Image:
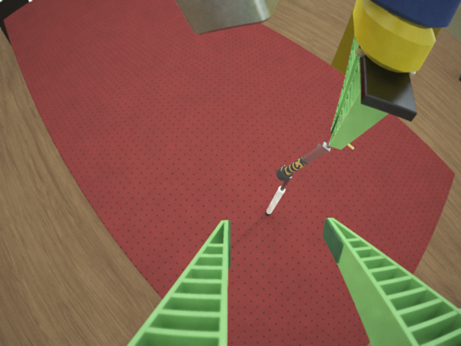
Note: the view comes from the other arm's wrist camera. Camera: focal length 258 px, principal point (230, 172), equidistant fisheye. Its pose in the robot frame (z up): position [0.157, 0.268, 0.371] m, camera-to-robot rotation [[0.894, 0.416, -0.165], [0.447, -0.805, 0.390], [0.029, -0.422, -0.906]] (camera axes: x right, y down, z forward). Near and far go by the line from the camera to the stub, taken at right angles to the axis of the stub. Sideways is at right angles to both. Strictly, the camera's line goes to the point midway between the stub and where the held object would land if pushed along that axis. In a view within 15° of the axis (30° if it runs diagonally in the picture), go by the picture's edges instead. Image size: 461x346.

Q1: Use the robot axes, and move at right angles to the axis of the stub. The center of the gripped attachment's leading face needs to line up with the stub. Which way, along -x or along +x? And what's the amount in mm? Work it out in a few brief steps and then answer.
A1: Move right ≈ 7.4 mm, along [1.00, -0.07, 0.00]
Move farther from the camera ≈ 4.1 mm, along [0.07, 1.00, 0.00]
x: 7.4 × 1.0 + 4.1 × 0.07 = 7.7 mm
So: +x, 7.7 mm
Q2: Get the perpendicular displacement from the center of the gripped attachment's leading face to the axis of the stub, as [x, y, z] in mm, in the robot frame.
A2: [7.6, 3.5, 0.0]
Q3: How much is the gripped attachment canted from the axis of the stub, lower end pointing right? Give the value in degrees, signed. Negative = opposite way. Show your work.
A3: Lower end at (281, 174)
50 mm back along its center line: (309, 157)
If it were straight, that would be at (294, 149)
The difference has a component of 17.6 px right
At about 1.18 px/mm, that's 17.6 / 1.18 = 14.9 mm
Its upper end leans asin(14.9 / 50) = 17° that way, so its lower end points left
So: -17
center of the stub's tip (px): (289, 175)
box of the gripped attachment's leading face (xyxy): [276, 168, 287, 181]
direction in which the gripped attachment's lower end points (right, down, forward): [-0.31, 0.30, 0.90]
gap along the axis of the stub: 2.1 mm
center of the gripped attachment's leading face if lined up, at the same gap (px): (289, 175)
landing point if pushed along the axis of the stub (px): (281, 175)
